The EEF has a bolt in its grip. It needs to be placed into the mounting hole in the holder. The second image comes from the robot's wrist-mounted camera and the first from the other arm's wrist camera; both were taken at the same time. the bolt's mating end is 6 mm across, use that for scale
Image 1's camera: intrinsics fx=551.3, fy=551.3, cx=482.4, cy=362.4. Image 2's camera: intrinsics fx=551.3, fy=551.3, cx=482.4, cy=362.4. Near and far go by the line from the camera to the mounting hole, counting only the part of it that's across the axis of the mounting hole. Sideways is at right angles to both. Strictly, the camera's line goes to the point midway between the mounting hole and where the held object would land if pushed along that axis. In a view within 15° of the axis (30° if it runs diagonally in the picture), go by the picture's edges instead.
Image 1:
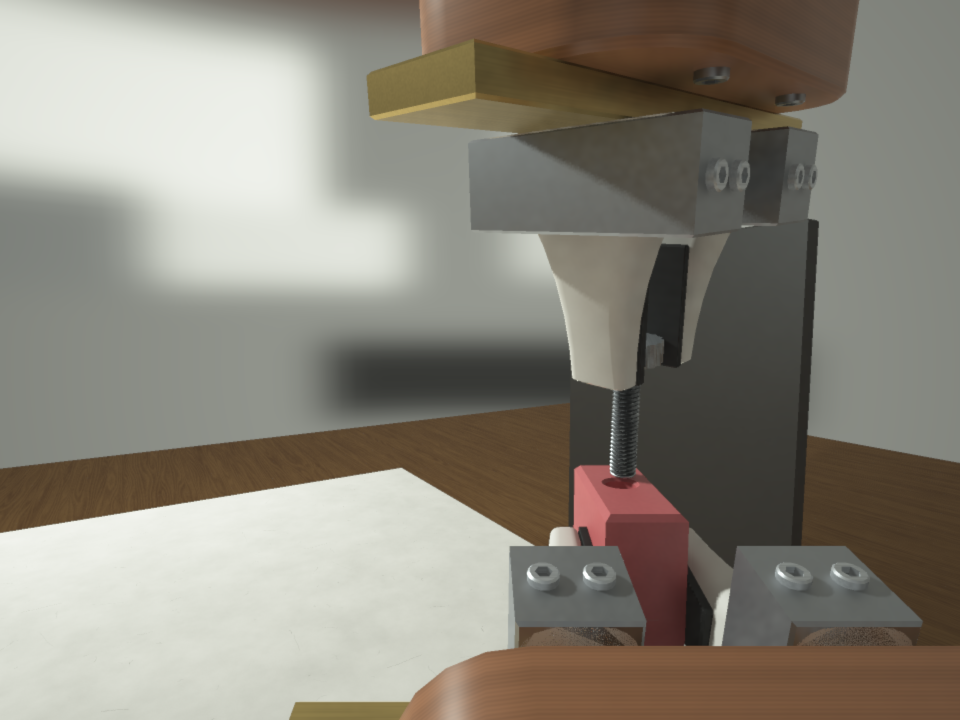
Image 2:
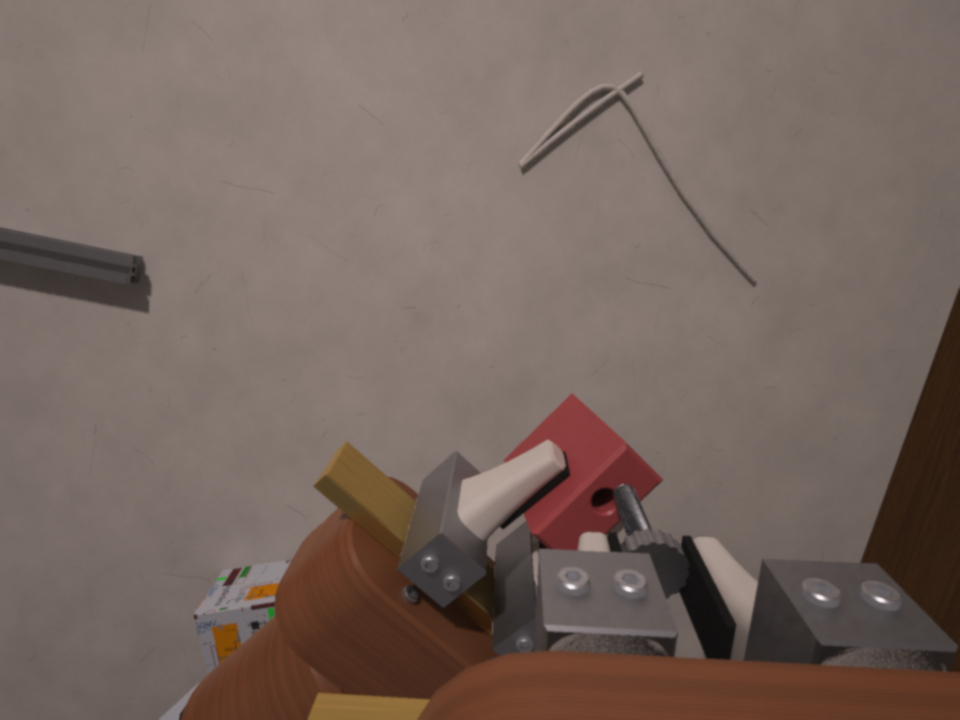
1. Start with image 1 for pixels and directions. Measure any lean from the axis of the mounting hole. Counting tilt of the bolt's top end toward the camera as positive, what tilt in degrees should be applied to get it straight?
-10°

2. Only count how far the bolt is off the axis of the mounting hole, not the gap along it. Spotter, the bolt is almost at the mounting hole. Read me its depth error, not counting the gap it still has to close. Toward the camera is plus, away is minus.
-5.5 mm

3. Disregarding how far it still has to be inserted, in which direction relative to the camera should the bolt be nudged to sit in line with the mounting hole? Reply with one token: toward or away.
toward
